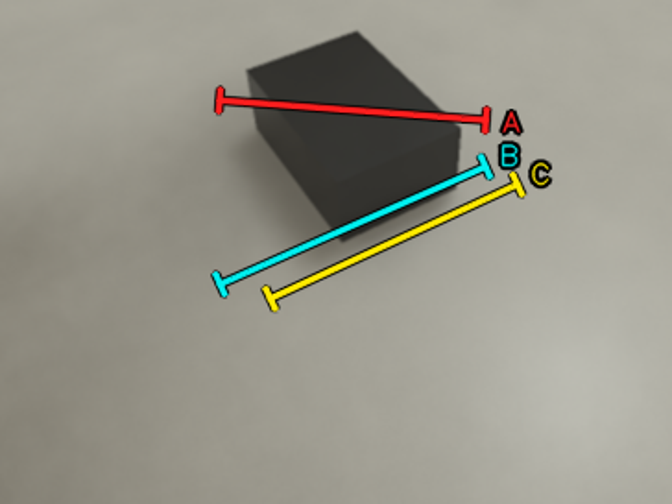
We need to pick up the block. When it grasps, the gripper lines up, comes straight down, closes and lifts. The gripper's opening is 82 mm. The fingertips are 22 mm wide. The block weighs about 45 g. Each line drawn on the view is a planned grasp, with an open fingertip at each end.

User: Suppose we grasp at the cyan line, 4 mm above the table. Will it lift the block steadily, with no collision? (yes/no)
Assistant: yes
